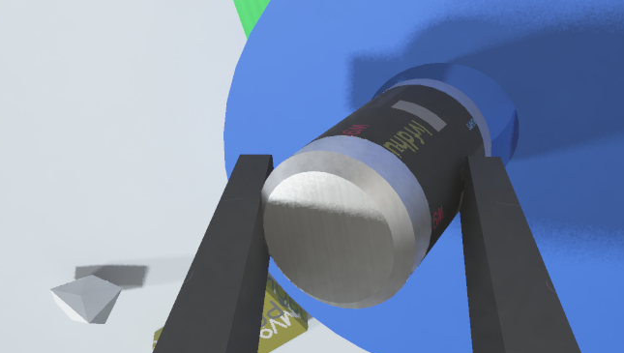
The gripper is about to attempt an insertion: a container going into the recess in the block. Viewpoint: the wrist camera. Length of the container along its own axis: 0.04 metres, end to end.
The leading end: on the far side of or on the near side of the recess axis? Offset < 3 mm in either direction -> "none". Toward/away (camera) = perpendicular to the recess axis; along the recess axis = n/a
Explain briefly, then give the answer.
Leading end at (428, 140), recess at (439, 133)
Gap along the axis ≈ 9.9 mm
Pushed straight in, it lands at (432, 112)
Its miss has a component of 21.0 px to the near side
Scale that way ≈ 4.7 px/mm
Offset = 21.0 / 4.7 = 4.5 mm
Final answer: near side

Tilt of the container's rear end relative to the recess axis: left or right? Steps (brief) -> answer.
Leading end at (428, 140)
30 mm back along its center line: (358, 208)
If it were straight, that would be at (414, 253)
The difference has a component of 60.4 px left
At about 7.15 px/mm, that's 60.4 / 7.15 = 8.4 mm
Its rear end leans asin(8.4 / 30) = 16° that way, so its leading end points right
Final answer: left

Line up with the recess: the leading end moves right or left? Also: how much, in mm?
right, 1.7 mm

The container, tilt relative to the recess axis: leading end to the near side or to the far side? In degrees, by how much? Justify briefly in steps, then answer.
Leading end at (428, 140)
30 mm back along its center line: (358, 208)
If it were straight, that would be at (414, 253)
The difference has a component of 30.5 px to the near side
At about 5.49 px/mm, that's 30.5 / 5.49 = 5.6 mm
Its rear end leans asin(5.6 / 30) = 11° that way, so its leading end points to the far side
Final answer: far side, 11°

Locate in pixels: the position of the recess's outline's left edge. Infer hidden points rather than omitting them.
(363, 127)

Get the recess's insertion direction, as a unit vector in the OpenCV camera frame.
[0.20, -0.63, 0.75]

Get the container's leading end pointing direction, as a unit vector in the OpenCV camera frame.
[0.47, -0.42, 0.78]

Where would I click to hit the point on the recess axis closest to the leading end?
(436, 163)
